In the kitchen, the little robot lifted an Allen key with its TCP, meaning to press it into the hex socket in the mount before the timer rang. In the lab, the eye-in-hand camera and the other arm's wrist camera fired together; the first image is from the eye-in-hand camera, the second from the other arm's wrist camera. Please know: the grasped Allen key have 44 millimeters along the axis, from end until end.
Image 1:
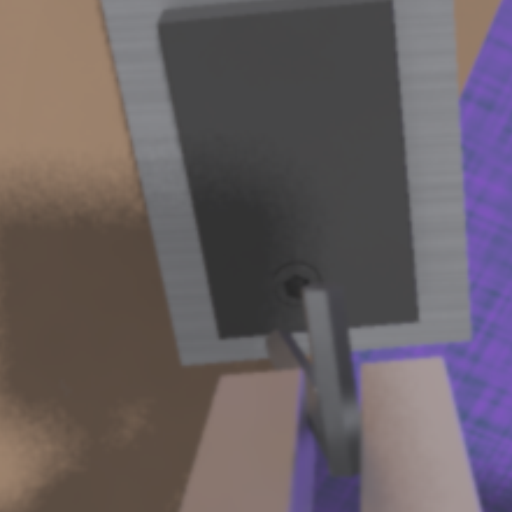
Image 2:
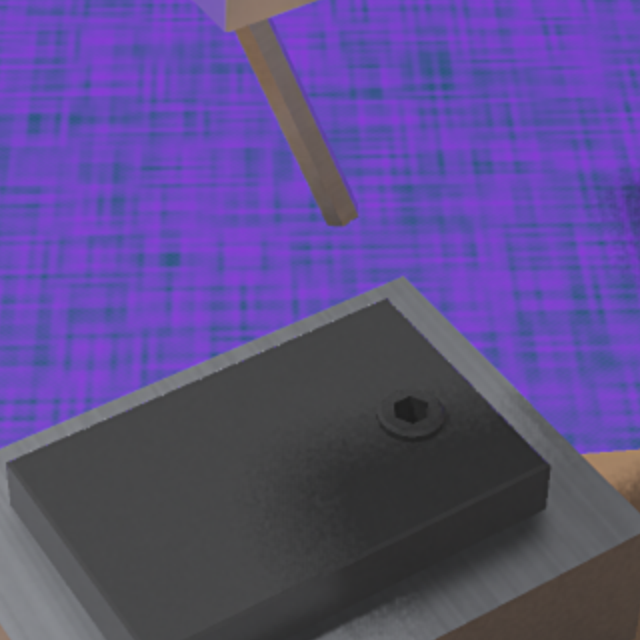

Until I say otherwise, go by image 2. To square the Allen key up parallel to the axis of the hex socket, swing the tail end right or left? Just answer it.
right

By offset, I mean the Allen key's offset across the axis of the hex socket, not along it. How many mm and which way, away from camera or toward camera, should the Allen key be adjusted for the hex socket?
5.1 mm away from the camera.

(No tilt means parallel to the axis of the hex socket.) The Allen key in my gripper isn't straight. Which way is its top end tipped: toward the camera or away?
Away from the camera.

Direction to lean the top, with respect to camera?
Toward the camera.
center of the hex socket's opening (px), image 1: (297, 287)
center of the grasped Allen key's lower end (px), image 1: (278, 343)
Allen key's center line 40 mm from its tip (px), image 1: (341, 444)
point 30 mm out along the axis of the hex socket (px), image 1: (287, 401)
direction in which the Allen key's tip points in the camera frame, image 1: [-0.22, -0.26, 0.94]
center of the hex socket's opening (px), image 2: (411, 409)
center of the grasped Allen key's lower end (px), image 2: (343, 216)
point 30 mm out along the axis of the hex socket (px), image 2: (422, 194)
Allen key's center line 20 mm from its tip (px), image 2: (267, 55)
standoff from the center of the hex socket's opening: 31.0 mm
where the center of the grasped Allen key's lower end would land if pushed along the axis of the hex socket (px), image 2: (338, 441)
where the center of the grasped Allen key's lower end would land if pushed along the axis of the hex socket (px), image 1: (290, 231)

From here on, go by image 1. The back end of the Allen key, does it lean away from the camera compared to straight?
No

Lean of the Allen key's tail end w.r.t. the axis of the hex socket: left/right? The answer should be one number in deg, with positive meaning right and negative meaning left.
10

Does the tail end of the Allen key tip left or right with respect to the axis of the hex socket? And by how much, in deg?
right, 10°

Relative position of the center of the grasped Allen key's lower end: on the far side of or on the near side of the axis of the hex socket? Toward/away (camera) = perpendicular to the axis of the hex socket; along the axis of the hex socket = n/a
near side

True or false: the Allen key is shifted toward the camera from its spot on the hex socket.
True
